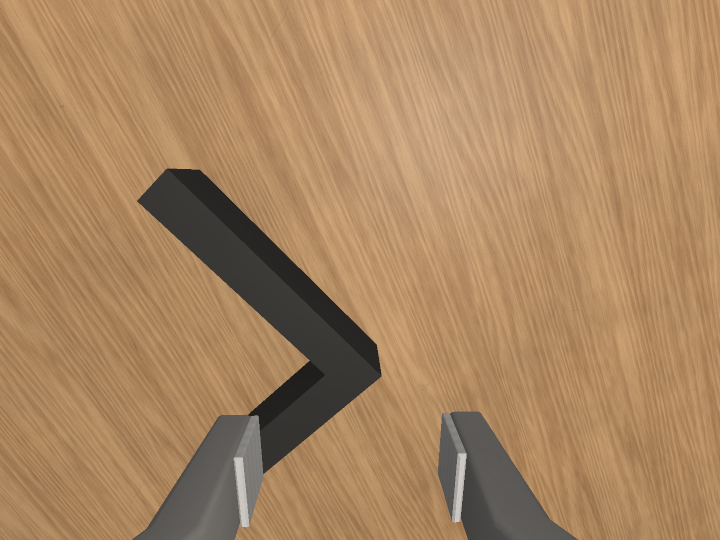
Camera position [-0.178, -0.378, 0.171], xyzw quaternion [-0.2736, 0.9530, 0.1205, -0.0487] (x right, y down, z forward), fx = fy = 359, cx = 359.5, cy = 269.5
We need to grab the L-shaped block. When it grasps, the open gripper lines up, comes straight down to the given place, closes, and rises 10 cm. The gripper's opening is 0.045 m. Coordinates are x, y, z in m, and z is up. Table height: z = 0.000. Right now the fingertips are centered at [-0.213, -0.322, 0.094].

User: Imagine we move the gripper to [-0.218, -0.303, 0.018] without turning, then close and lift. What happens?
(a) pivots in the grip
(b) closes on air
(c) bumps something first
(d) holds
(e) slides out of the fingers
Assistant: d
